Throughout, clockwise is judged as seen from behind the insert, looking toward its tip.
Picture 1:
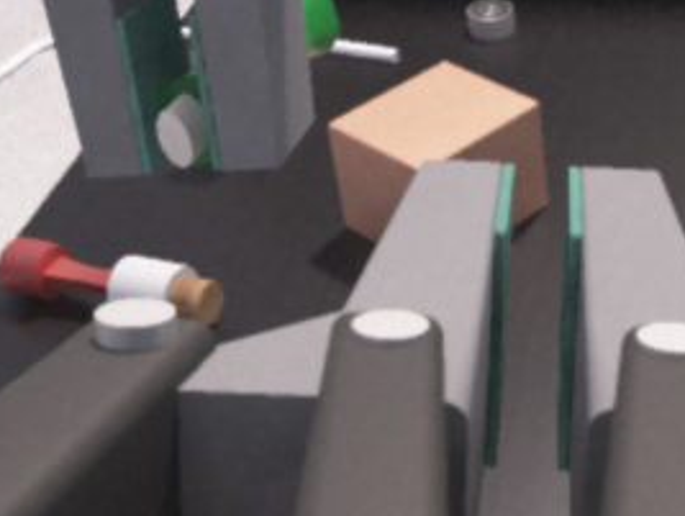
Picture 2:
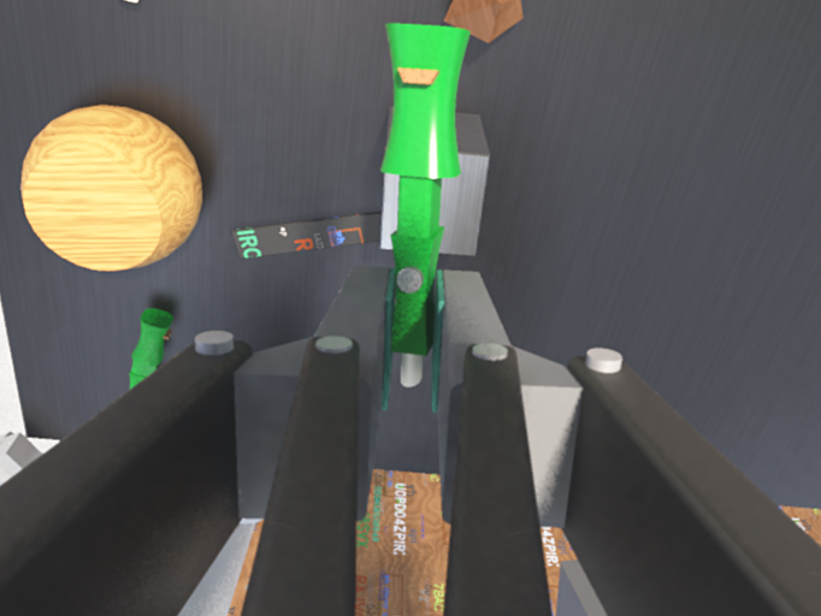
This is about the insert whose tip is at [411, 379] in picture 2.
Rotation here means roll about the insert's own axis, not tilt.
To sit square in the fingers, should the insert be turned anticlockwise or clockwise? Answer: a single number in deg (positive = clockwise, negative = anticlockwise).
-11
